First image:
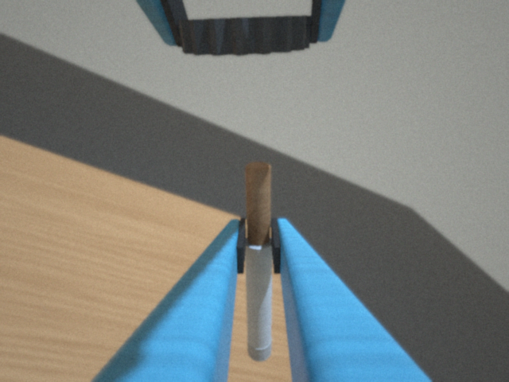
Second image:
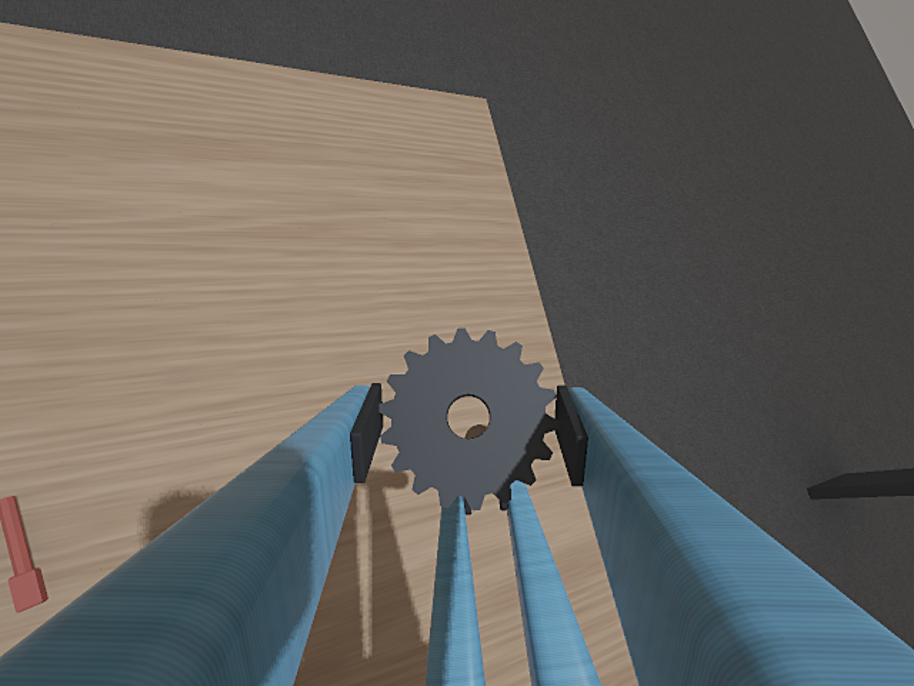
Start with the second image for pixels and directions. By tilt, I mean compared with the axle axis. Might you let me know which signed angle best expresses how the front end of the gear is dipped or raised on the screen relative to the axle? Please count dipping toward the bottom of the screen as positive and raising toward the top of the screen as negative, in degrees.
-9°
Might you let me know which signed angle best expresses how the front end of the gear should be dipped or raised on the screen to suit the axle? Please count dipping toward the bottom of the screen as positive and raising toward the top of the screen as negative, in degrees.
+9°
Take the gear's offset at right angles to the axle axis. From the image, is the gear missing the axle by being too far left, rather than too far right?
Yes
